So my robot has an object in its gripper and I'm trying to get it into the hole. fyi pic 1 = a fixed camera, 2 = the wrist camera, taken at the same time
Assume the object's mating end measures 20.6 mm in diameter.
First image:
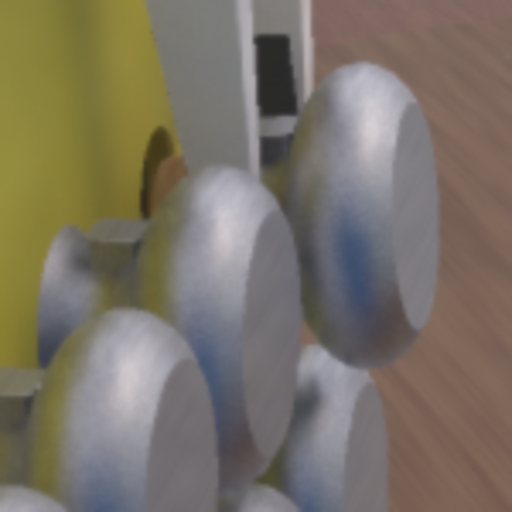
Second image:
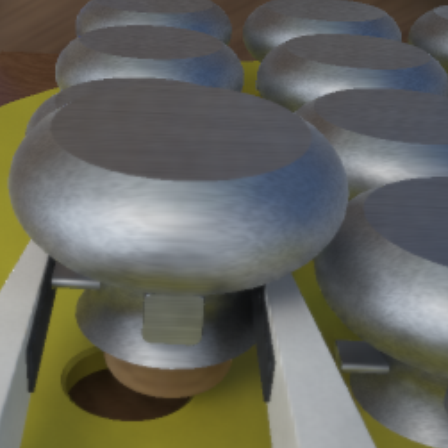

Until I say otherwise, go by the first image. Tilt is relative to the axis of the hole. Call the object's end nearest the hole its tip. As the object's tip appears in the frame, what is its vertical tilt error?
Tip tilted down

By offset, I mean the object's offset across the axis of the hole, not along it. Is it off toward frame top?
No

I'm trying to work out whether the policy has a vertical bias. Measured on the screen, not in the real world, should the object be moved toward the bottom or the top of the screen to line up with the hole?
Top

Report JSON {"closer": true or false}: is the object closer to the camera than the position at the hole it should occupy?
{"closer": true}
